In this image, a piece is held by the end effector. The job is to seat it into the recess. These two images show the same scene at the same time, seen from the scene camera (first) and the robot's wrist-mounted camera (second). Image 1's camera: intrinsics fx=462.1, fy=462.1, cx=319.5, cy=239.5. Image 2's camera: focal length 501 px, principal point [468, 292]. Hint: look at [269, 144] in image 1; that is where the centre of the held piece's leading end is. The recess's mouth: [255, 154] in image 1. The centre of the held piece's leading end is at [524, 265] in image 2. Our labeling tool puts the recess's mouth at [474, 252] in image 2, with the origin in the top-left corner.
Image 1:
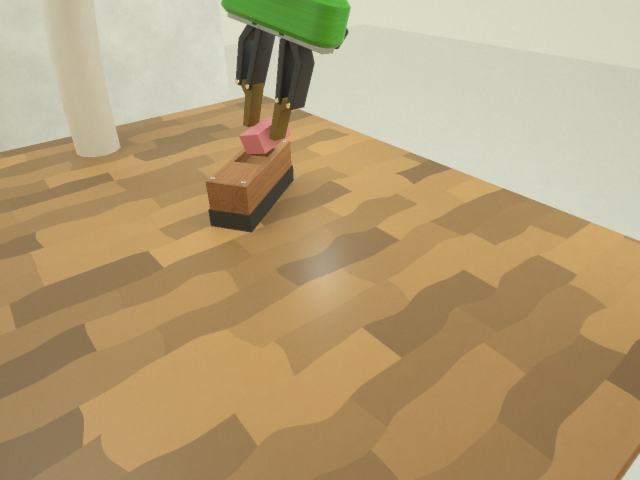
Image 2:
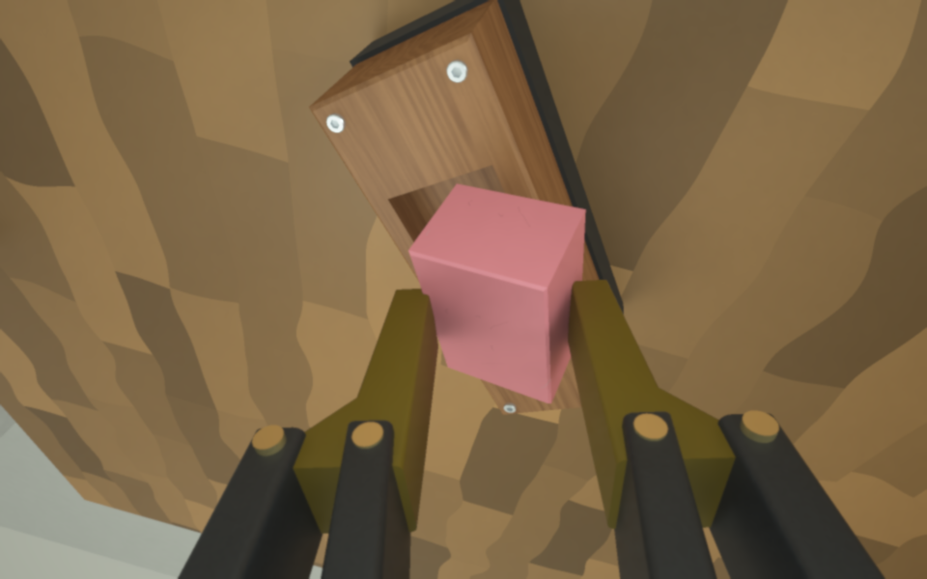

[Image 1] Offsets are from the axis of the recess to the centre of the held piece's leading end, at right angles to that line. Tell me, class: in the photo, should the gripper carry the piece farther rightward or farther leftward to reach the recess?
It should carry it farther leftward.
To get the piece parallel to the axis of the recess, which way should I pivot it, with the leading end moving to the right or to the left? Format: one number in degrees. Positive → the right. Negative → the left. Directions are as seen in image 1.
-18
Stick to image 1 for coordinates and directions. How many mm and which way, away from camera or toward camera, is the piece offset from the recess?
6 mm toward the camera.
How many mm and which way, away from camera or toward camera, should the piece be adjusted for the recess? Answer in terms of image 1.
6 mm away from the camera.
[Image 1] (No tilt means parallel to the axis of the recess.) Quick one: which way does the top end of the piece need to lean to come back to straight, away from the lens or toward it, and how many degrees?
Toward the lens, 4°
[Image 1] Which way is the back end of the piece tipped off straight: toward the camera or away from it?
The back end is tipped away from the camera.
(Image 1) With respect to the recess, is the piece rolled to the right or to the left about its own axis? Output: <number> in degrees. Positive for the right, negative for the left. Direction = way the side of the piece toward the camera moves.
-20
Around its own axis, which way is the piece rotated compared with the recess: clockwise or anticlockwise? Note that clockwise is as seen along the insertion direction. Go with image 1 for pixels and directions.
clockwise
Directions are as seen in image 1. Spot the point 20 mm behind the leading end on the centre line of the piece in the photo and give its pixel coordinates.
[262, 127]
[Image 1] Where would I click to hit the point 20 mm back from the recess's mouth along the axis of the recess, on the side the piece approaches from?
[253, 137]
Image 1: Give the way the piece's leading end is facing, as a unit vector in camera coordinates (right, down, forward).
[0.33, 0.80, 0.50]
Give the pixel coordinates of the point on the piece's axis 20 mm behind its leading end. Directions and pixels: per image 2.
[490, 328]
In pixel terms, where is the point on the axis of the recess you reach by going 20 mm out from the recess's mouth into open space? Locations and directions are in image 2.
[458, 300]
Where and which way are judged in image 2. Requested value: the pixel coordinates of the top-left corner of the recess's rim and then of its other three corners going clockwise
[387, 199], [492, 165], [553, 302], [460, 319]
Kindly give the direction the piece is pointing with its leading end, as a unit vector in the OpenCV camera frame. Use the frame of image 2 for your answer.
[0.44, -0.73, 0.52]
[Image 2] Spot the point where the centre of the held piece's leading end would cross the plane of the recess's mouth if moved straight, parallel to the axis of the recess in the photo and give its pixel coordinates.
[530, 233]
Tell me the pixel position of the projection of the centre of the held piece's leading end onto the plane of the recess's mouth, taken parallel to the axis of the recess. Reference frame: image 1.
[270, 156]
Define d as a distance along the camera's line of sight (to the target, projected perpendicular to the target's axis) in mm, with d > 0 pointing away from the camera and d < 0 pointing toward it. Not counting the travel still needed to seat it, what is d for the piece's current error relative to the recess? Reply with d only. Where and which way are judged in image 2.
-11
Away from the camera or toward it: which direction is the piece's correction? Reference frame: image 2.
Away from the camera.
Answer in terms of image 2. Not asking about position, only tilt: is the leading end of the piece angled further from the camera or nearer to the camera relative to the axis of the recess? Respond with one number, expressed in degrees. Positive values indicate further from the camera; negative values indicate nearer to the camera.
-14
